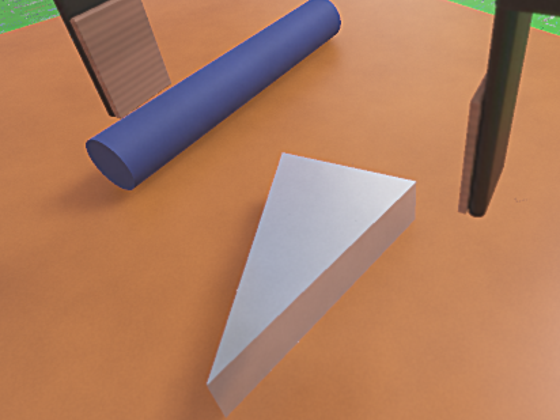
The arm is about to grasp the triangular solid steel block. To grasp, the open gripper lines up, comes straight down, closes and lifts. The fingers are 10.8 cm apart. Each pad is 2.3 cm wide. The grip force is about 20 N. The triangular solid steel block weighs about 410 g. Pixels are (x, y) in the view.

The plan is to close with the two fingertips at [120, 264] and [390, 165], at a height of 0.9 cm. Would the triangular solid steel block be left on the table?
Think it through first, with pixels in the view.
Way in: clear.
The fingers overlap it by 1.1 cm from their tips.
They meet a corner or a slope.
That's too steep for friction to hold.
Answer: Yes
